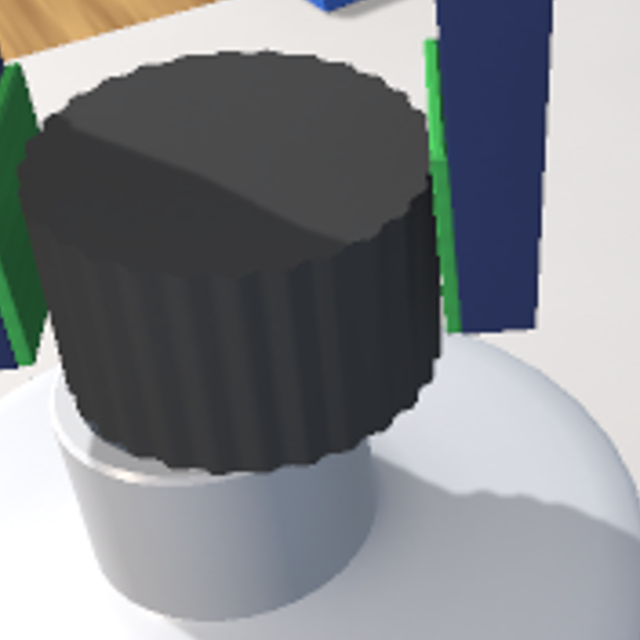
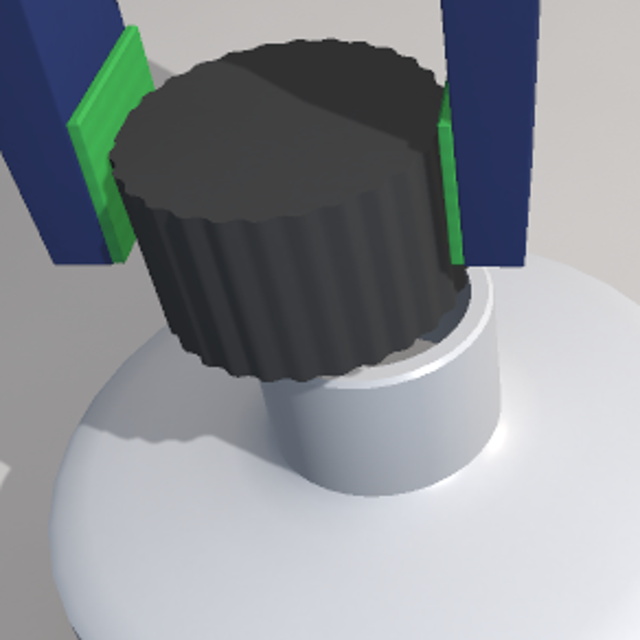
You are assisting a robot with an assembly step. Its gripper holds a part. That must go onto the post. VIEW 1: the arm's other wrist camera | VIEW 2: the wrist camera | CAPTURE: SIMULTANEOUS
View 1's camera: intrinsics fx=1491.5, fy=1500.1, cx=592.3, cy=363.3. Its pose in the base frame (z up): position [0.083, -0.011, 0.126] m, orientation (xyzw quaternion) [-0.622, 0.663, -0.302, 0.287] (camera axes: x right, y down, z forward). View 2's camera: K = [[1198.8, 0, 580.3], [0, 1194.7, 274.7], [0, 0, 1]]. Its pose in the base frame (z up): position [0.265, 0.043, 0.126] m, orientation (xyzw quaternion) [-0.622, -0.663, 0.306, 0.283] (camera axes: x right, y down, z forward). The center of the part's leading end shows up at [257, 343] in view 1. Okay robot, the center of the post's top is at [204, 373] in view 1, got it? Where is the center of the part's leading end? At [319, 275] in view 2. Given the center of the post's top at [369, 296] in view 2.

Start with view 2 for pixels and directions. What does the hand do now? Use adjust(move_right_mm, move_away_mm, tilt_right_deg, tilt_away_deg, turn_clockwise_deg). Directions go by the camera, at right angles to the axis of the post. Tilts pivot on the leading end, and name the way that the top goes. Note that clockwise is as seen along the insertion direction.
adjust(4.5, -1.3, 2, -1, 0)
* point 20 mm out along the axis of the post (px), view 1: [156, 165]
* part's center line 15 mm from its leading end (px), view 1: [236, 188]
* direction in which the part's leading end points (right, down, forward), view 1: [-0.04, 0.75, 0.66]
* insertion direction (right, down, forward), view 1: [0.00, 0.76, 0.65]
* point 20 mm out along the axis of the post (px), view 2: [343, 129]
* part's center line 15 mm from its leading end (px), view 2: [287, 149]
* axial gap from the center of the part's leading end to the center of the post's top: 2.7 mm
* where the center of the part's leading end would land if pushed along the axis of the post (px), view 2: [323, 295]
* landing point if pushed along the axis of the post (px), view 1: [262, 368]

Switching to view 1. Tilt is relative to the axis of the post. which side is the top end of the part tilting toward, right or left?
right

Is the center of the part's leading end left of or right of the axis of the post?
right
